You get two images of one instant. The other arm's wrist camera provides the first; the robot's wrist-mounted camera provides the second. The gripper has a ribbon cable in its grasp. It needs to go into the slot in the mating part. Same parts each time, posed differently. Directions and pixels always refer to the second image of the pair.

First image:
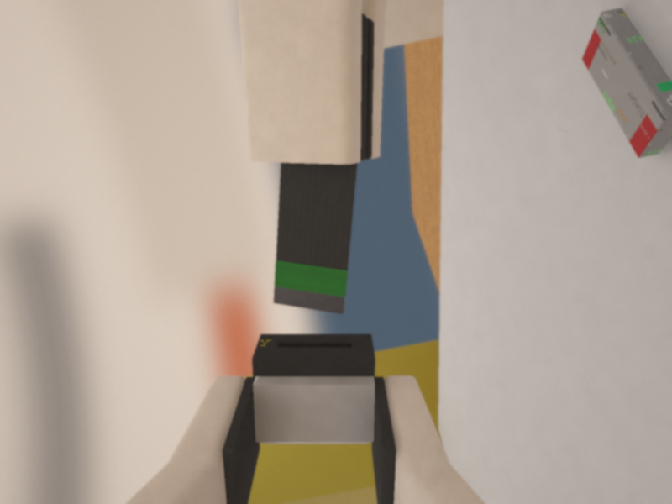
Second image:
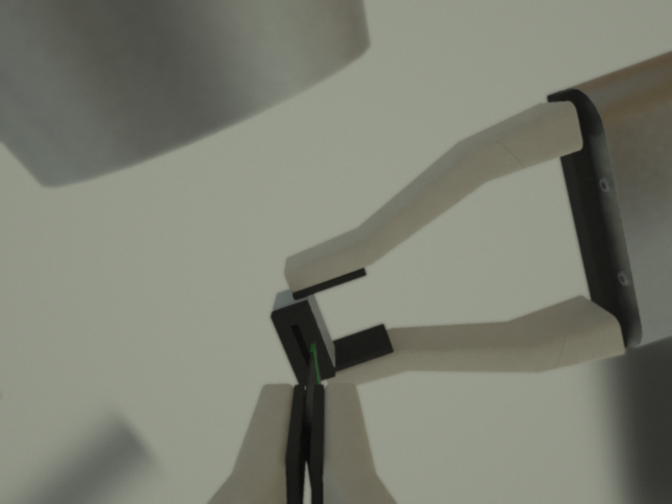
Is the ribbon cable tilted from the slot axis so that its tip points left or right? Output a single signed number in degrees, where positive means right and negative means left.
2

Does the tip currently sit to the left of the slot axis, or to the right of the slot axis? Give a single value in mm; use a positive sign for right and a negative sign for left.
4.7

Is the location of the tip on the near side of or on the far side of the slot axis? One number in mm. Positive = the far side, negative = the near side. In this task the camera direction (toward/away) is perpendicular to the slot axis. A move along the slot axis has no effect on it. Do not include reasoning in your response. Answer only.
-0.9
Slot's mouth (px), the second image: (303, 348)
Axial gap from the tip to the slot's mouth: 11.0 mm

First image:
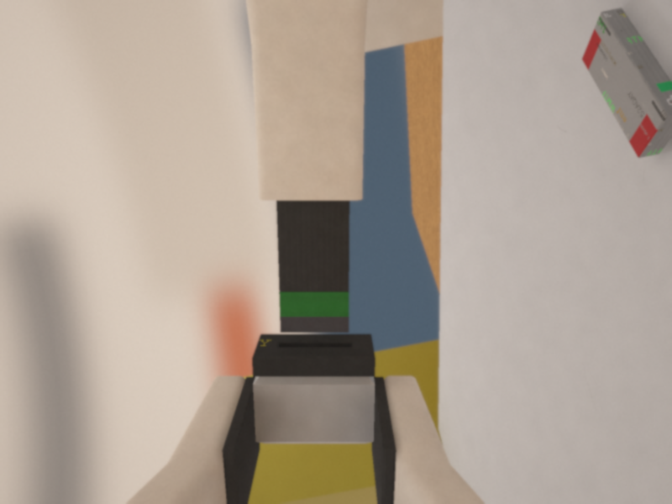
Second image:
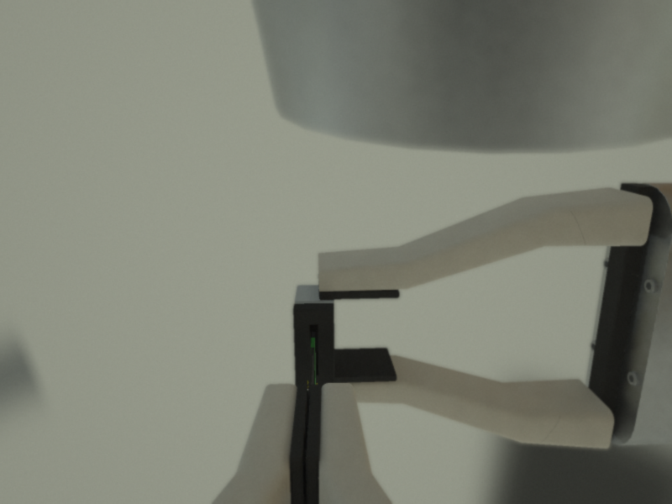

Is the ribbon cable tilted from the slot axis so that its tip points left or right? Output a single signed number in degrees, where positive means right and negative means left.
0

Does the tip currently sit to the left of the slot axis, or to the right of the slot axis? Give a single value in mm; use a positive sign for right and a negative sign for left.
0.0

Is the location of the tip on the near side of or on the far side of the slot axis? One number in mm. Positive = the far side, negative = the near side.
0.0
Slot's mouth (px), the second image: (314, 350)
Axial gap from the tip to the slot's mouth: 3.3 mm
